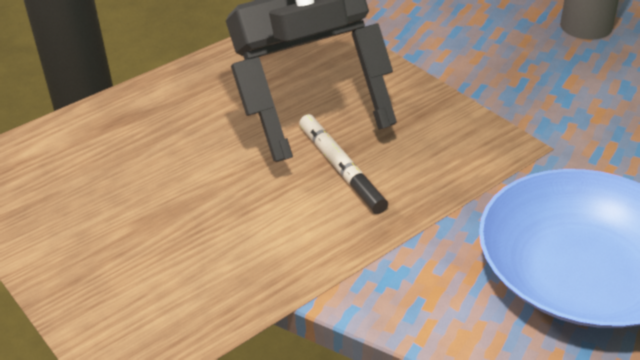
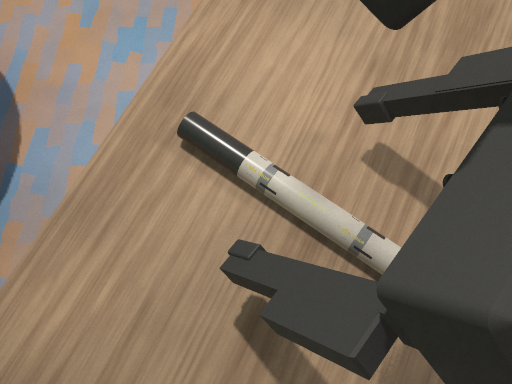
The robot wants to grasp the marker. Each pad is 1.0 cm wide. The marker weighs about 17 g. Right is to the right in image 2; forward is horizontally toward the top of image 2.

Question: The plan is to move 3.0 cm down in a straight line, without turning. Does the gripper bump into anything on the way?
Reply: Yes.
